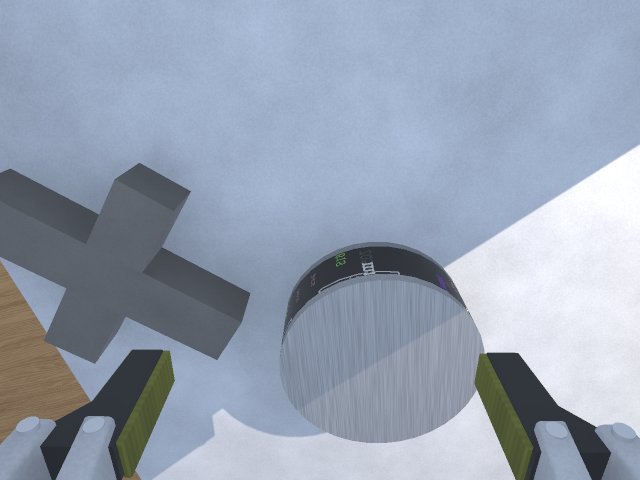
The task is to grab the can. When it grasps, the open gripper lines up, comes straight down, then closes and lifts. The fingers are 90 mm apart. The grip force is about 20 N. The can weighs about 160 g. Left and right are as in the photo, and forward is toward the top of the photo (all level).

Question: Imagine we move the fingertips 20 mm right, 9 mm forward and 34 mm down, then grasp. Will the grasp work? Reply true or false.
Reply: false

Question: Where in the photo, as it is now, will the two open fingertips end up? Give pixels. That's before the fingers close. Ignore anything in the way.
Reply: [254, 281] and [507, 283]
